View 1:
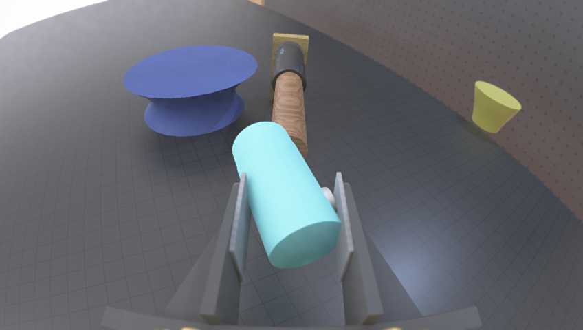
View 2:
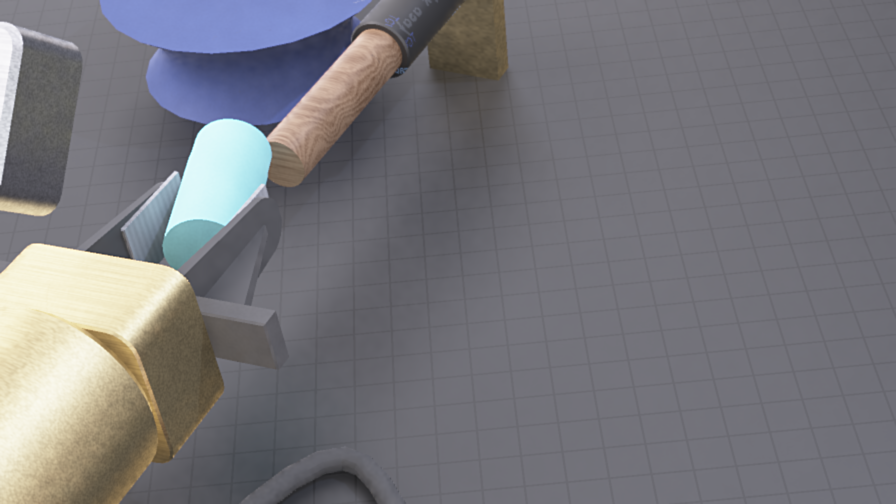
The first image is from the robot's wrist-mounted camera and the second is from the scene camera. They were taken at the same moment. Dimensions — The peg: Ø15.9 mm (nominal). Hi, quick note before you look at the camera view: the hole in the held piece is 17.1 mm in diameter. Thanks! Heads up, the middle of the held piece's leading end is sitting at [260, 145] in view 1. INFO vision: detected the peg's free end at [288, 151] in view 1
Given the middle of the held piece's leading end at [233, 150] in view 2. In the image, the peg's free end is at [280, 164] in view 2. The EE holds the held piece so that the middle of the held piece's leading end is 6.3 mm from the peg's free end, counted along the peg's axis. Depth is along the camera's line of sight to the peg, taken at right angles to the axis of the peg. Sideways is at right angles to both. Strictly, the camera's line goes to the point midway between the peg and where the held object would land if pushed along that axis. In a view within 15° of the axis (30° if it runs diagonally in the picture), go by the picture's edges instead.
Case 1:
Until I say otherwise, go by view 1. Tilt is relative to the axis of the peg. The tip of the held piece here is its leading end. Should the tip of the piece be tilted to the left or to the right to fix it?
The tip should be tilted to the right.

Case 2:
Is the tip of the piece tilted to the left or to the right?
The tip is tilted to the left.

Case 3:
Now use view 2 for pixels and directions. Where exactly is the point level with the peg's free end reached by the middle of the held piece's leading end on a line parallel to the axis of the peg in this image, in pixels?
[244, 138]

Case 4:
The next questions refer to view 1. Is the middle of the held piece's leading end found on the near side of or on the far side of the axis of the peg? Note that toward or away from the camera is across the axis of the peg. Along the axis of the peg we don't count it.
near side

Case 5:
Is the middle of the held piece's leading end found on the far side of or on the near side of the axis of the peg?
near side

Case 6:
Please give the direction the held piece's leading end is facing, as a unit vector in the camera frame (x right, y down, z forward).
[-0.35, -0.65, 0.67]

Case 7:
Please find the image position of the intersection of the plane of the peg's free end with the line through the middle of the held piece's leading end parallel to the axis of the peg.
[262, 136]

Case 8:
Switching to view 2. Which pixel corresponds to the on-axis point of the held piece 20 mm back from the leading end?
[221, 193]

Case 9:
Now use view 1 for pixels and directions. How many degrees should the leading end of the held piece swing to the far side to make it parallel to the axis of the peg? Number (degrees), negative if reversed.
1

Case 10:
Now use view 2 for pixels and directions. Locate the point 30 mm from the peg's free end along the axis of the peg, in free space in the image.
[227, 224]

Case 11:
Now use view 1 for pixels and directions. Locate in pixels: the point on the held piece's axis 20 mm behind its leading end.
[277, 182]

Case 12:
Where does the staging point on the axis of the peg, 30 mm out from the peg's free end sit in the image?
[287, 208]
